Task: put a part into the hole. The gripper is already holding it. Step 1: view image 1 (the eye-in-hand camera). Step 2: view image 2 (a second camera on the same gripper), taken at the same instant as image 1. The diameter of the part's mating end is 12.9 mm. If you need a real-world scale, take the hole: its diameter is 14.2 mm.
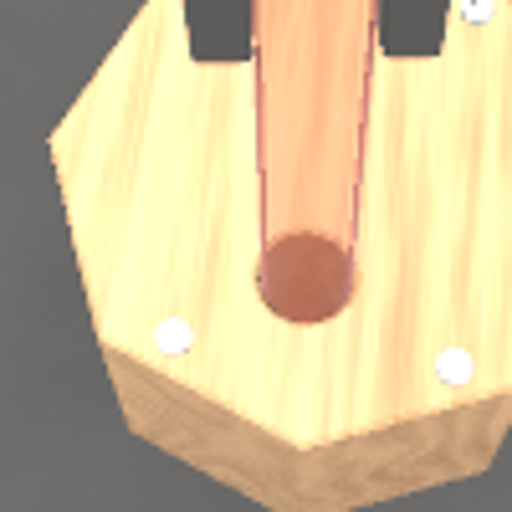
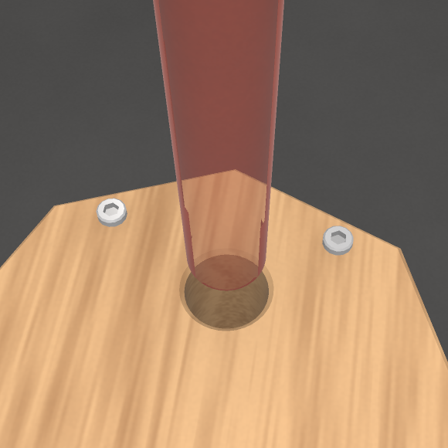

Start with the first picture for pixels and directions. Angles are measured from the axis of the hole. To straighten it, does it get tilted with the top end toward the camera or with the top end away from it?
Top toward

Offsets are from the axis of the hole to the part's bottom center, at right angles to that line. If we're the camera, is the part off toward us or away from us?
toward us

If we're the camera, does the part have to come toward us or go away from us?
away from us

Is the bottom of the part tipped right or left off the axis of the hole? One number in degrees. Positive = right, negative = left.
0

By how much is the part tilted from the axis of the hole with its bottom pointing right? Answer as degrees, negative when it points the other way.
0
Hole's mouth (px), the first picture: (305, 276)
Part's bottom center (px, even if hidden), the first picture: (307, 282)
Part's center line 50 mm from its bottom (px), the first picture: (312, 83)
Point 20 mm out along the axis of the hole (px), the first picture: (308, 218)
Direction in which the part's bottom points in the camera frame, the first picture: [0.00, 0.48, 0.87]
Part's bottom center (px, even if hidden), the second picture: (226, 257)
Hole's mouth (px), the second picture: (226, 288)
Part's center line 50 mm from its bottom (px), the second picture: (220, 37)
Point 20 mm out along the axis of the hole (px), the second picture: (224, 221)
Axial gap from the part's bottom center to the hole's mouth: 4.9 mm
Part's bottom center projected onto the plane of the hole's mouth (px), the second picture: (226, 272)
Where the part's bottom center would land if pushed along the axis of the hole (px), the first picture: (306, 295)

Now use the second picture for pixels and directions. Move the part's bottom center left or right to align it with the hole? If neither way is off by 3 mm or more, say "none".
none
